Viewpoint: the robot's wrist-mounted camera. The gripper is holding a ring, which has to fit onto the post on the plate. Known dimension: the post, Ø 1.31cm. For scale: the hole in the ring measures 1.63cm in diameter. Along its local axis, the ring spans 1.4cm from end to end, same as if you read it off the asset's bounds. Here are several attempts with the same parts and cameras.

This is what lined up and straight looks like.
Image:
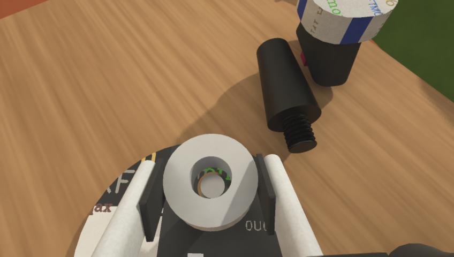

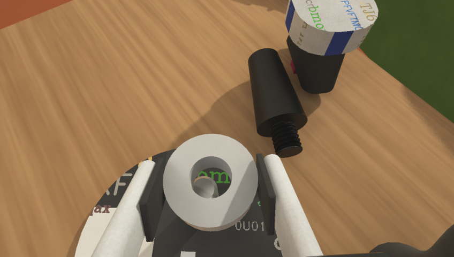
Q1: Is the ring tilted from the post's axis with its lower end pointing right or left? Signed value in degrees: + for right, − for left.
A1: 0

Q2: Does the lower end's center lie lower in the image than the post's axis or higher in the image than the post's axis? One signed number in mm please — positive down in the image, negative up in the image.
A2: 1.1
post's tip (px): [203, 189]
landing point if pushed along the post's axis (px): [213, 191]
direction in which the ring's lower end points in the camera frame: [0.00, 0.47, 0.88]

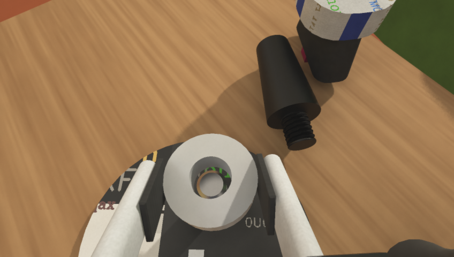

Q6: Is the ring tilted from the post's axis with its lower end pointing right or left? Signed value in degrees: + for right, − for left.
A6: 0

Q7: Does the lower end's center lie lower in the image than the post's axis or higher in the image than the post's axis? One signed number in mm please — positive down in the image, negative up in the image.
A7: 0.9
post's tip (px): [211, 184]
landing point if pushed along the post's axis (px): [213, 186]
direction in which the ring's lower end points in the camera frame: [0.03, 0.46, 0.89]

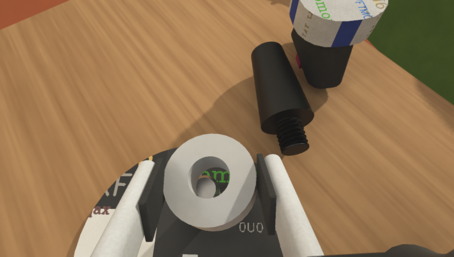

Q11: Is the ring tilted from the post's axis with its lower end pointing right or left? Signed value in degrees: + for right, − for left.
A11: 6

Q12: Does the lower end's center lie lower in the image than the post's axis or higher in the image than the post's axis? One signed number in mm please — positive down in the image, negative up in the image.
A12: -0.4
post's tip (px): [204, 189]
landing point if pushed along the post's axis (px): [215, 188]
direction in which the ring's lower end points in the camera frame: [0.13, 0.46, 0.88]

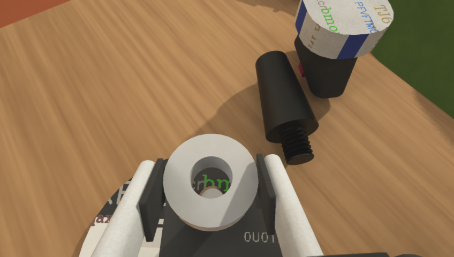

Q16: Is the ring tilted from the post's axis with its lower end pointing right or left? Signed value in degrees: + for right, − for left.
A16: -2

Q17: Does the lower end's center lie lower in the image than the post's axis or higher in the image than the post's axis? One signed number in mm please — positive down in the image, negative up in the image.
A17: -4.7
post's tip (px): [212, 200]
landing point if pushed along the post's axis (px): [212, 189]
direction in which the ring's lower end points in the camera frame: [-0.04, 0.47, 0.88]

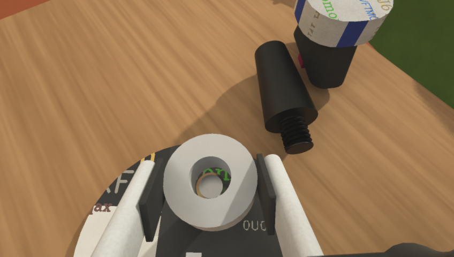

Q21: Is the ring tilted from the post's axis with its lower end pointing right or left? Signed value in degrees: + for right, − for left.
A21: 4

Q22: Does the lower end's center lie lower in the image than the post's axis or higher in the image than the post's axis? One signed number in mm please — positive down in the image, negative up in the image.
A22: 0.4
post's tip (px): [210, 186]
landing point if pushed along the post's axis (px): [214, 187]
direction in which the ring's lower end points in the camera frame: [0.07, 0.47, 0.88]

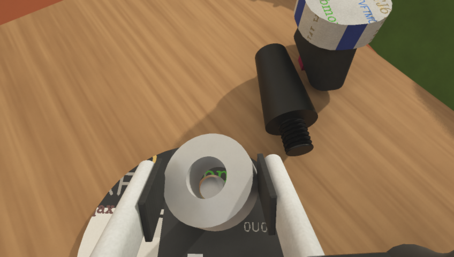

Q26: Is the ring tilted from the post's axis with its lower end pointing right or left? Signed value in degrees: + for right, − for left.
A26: 15

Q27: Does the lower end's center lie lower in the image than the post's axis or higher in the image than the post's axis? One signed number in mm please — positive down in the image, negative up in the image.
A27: -0.1
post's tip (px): [211, 188]
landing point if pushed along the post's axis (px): [217, 188]
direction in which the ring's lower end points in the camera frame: [0.27, 0.45, 0.85]

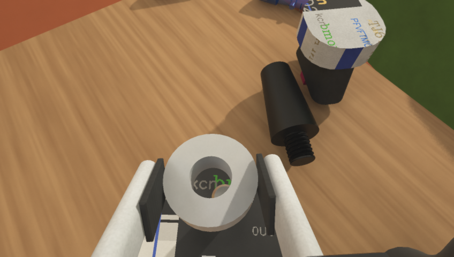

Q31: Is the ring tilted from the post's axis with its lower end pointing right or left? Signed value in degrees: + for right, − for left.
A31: 0

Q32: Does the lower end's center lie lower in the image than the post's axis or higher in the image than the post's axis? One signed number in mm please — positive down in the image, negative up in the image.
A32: 0.2
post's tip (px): [224, 196]
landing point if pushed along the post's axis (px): [214, 197]
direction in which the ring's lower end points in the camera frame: [0.00, 0.49, 0.87]
